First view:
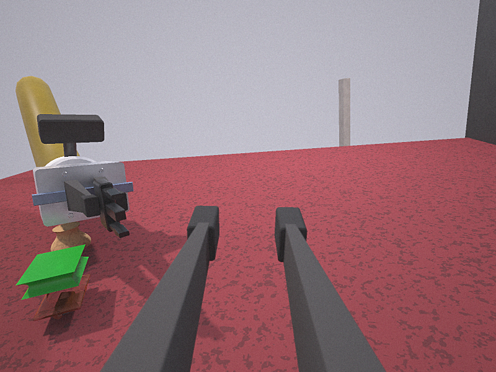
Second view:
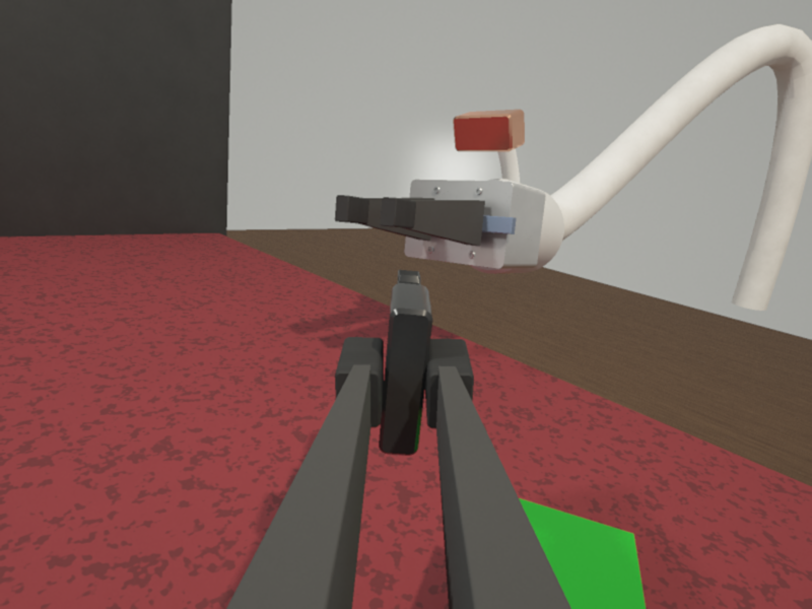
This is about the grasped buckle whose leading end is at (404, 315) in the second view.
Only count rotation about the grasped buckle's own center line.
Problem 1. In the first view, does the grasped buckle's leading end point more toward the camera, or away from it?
Toward

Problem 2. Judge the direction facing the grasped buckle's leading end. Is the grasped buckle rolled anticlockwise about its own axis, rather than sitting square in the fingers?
Yes

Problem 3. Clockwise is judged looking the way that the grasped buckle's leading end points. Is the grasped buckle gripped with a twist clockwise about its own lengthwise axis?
Yes

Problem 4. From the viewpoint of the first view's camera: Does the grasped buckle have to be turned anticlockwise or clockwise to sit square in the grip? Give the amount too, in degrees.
Clockwise, 4°

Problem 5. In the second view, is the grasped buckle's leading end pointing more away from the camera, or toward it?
Away
